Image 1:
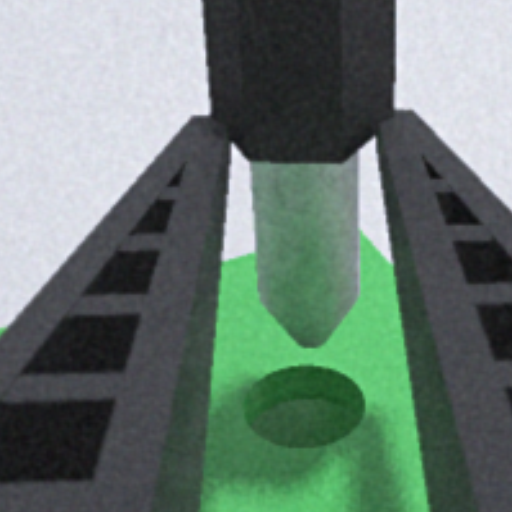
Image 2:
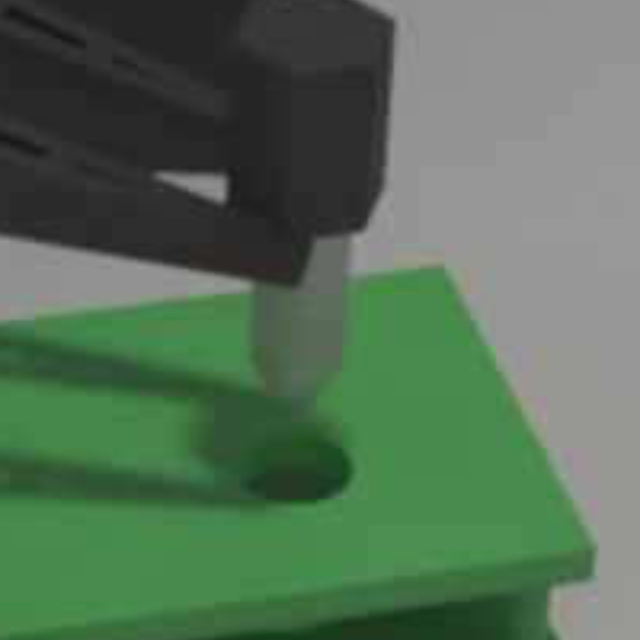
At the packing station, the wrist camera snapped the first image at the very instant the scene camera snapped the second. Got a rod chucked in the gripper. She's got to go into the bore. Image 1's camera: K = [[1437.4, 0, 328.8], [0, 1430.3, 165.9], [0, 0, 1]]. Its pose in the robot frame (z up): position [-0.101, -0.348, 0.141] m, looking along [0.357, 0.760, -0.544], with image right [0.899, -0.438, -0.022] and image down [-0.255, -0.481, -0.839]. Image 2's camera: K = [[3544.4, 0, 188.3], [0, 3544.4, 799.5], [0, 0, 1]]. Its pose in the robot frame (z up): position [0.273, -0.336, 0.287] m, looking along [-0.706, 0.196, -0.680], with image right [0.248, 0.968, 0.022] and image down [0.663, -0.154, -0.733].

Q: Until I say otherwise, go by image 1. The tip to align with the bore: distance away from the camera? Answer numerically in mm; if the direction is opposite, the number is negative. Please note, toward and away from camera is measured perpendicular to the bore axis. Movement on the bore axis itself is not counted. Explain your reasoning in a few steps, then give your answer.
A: Image 1: tip at (311, 337), bore at (304, 405)
Image 2: tip at (294, 403), bore at (294, 468)
Let g be the gap along the axis, d the offset away from image 1's camera, and s the offset to the right in image 1
s ≈ 1.1 mm
In image 1 it looks 7.5 mm out along the axis: 0.74 g + 0.67 d = 7.5
In image 2 it looks -0.4 mm across the axis (right is positive): 0.99 d - 0.11 s = -0.4
Solving: g = 10.4 mm, d = -0.3 mm
Answer: 0.3

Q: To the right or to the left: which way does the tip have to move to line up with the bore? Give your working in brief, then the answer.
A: Tip at (311, 337), bore at (304, 405)
Gap along the axis ≈ 10.4 mm
Pushed straight in, it lands at (313, 406)
Its miss has a component of 9.2 px to the right
Scale that way ≈ 8.64 px/mm
Offset = 9.2 / 8.64 = 1.1 mm
Answer: left

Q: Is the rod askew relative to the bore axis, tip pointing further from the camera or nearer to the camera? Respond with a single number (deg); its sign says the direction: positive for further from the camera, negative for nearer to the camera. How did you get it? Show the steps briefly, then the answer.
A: Tip at (311, 337)
30 mm back along its center line: (302, 107)
If it were straight, that would be at (302, 107)
The difference has a component of 0.0 px further from the camera
At about 5.04 px/mm, that's 0.0 / 5.04 = 0.0 mm
Its top leans asin(0.0 / 30) = 0° that way
Answer: 0
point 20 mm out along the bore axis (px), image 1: (298, 267)
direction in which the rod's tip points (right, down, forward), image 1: [0.02, 0.84, 0.54]
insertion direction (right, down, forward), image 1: [0.02, 0.84, 0.54]
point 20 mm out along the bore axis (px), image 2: (301, 331)
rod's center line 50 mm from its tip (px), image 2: (313, 29)
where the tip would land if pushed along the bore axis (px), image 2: (290, 473)

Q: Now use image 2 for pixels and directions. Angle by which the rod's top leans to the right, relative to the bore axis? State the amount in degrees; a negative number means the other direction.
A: 0
